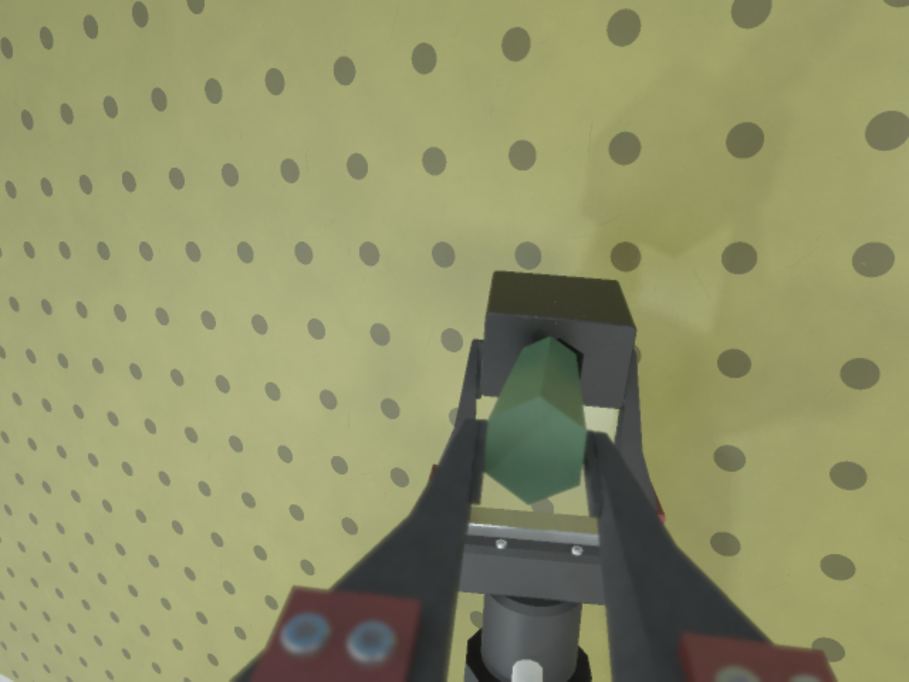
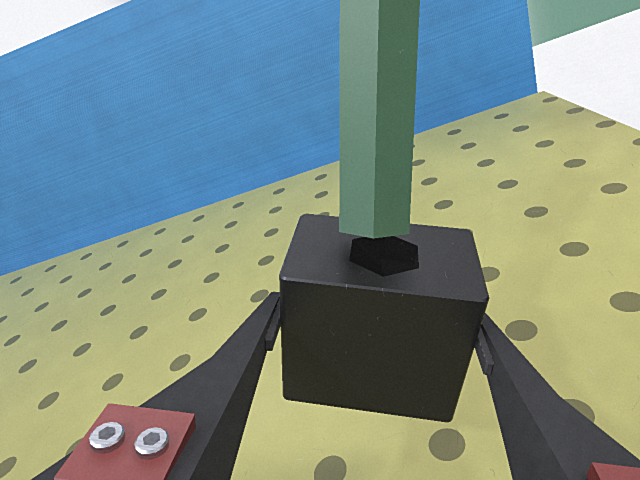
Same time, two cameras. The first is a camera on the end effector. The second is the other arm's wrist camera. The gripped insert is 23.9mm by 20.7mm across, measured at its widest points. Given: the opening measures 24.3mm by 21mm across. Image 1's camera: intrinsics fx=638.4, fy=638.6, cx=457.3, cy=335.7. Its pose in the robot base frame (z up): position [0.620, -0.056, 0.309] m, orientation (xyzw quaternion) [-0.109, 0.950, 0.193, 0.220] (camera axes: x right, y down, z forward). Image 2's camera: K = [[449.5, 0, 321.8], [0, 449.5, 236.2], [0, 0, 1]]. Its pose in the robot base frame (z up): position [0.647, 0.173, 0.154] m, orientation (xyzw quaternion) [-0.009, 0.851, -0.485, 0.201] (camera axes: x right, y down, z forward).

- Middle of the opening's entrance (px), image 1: (555, 365)
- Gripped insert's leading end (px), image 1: (547, 366)
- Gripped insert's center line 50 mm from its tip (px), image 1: (543, 390)
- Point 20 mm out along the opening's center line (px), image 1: (557, 388)
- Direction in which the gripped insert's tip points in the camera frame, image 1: [0.16, -0.11, 0.98]
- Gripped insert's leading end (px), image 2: (374, 228)
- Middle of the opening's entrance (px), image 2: (384, 253)
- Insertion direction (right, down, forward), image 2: [-0.03, 0.84, 0.55]
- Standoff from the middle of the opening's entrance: 7.1 mm
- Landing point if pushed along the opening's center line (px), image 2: (372, 246)
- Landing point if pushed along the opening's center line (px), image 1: (547, 358)
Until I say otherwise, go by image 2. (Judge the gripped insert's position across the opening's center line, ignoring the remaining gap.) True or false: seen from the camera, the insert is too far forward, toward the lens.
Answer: False
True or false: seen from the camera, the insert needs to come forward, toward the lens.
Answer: True
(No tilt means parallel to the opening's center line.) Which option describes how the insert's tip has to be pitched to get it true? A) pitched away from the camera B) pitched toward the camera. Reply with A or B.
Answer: A
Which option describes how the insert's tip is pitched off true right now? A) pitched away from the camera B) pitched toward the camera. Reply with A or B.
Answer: B
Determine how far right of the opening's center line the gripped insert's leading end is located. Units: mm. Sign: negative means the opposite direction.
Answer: -3.9
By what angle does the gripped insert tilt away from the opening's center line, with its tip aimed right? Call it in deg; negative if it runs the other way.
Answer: 5
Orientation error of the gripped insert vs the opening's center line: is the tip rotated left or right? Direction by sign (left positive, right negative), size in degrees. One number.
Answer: -5
